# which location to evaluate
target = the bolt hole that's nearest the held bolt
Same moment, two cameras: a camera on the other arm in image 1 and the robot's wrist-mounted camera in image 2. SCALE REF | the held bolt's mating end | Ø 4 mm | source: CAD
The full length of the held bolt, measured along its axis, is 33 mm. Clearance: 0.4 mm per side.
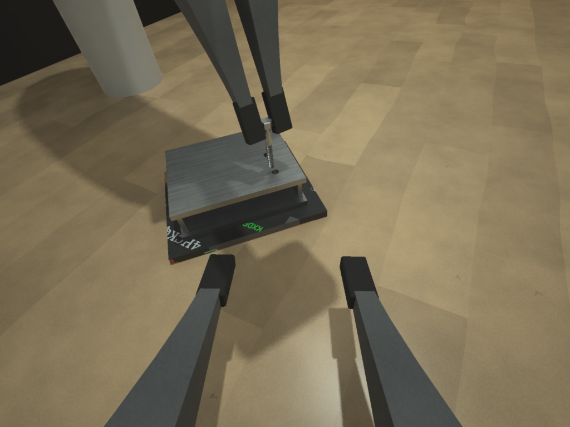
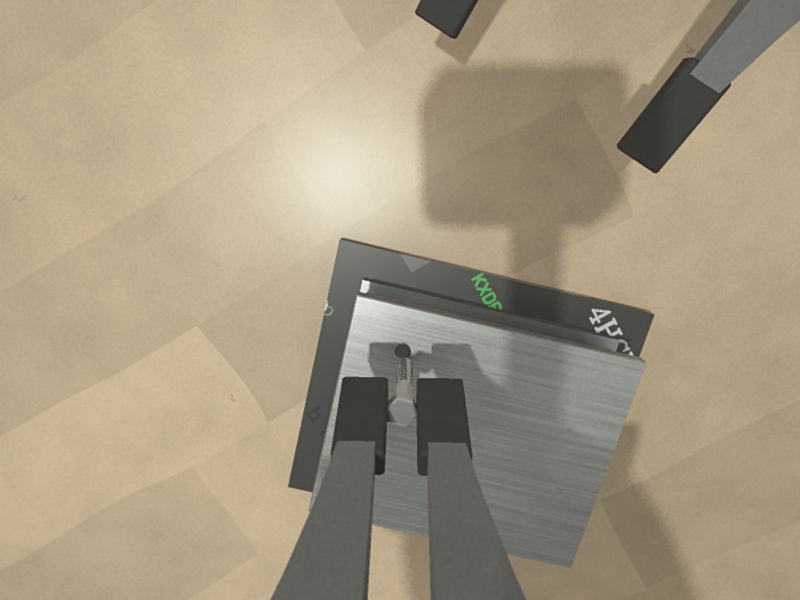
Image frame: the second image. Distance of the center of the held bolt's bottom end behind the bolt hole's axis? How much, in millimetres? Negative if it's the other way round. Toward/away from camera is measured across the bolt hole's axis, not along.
+3.0

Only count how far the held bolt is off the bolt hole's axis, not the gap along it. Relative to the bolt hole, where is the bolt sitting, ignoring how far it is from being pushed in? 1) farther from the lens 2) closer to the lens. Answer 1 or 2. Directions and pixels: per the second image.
1

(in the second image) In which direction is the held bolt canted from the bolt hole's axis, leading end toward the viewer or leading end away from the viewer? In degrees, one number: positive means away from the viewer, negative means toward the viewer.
+2

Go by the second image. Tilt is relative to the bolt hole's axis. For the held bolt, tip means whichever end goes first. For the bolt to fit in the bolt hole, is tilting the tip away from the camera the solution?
No

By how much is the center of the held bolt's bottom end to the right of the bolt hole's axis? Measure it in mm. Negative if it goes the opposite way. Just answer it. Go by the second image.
+1.0

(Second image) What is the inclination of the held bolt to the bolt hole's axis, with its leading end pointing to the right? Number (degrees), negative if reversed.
+1

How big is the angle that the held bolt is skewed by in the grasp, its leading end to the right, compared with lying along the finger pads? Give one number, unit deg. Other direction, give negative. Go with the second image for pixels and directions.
+2
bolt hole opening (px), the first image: (275, 171)
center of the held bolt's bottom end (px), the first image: (271, 166)
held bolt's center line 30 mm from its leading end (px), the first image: (266, 125)
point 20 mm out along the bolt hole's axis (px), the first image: (271, 145)
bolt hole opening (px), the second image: (402, 351)
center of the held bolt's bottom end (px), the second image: (405, 364)
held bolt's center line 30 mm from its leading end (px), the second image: (402, 406)
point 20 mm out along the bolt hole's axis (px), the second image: (401, 377)
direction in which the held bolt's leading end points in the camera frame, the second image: [0.04, -0.20, 0.98]
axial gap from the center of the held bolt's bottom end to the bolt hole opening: 2.5 mm
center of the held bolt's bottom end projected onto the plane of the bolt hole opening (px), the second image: (405, 361)
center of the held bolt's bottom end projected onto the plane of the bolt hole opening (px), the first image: (271, 170)

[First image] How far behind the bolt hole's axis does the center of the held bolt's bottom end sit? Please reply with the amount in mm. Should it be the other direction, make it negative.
+2.4

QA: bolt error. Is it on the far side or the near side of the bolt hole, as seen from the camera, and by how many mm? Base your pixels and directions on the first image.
Far side, 2.4 mm
